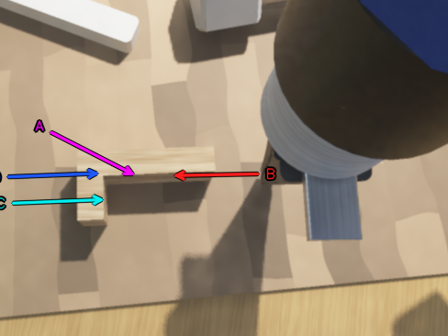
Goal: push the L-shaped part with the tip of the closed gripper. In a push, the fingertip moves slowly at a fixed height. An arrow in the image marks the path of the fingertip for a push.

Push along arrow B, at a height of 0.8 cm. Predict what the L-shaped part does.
It slides along with almost no turn.
